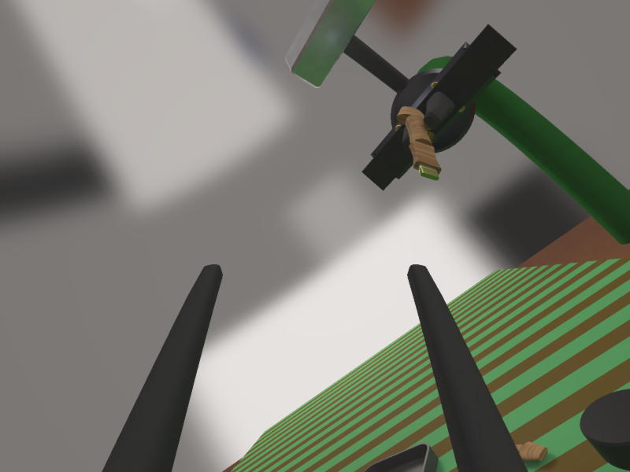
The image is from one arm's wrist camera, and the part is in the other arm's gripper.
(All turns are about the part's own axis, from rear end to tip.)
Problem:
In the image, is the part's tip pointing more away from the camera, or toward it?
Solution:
Toward
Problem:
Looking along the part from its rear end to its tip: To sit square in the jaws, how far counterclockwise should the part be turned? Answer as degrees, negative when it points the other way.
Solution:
19
